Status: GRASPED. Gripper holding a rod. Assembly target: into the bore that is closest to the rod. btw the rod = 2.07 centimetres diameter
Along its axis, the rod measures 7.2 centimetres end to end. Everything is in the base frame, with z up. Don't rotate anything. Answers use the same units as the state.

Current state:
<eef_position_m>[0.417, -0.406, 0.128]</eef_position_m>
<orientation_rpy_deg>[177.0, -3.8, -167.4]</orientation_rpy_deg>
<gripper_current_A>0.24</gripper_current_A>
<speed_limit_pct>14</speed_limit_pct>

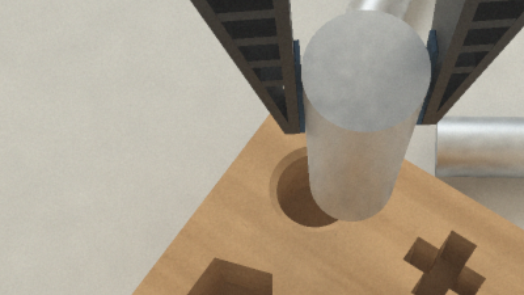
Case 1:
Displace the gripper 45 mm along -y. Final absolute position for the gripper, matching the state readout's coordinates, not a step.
[0.417, -0.451, 0.128]
